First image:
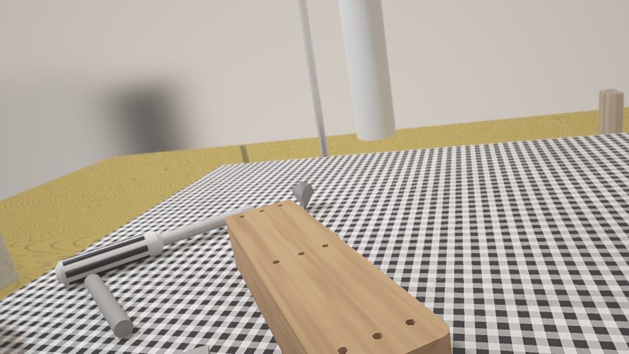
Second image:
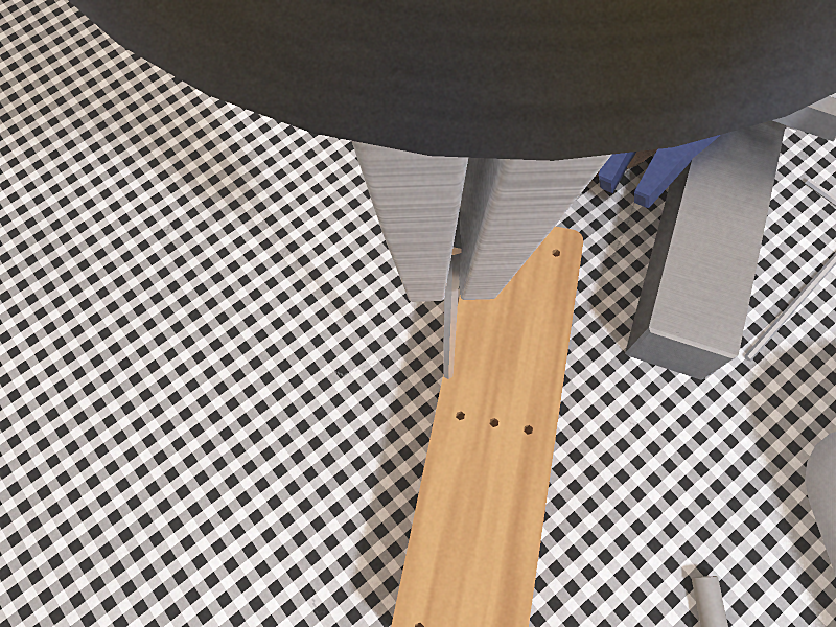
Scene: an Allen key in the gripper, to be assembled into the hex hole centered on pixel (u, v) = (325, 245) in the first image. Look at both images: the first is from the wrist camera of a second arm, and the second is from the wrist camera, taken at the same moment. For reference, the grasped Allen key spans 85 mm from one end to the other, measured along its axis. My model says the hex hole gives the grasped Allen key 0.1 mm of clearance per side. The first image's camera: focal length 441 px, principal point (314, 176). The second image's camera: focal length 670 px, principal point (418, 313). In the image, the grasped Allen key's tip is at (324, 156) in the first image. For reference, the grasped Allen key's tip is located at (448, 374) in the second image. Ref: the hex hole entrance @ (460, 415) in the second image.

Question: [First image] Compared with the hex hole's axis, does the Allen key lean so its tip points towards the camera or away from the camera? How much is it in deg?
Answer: 0 deg
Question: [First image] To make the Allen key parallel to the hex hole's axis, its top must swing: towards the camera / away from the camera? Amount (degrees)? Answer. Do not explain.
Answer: 0 deg
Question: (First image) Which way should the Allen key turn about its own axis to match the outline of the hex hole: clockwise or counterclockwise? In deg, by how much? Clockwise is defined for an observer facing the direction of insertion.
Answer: Hard to tell from this view: probably between 22 deg clockwise and 6 deg counterclockwise. I'd look again from closer, or from another side.
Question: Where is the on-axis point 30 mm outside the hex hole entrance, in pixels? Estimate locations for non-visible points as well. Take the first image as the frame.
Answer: (314, 182)
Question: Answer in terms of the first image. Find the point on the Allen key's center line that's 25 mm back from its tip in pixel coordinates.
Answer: (316, 96)
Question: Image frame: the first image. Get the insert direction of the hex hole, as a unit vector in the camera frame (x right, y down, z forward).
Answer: [0.16, 0.95, 0.28]
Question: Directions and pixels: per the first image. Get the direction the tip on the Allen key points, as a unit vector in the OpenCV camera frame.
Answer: [0.15, 0.95, 0.28]
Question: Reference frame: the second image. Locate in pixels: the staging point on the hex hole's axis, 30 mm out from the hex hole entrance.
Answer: (464, 394)
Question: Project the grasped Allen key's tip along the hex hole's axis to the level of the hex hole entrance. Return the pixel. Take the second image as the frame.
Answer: (445, 405)
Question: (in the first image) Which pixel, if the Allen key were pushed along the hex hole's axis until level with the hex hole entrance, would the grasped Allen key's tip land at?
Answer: (339, 243)
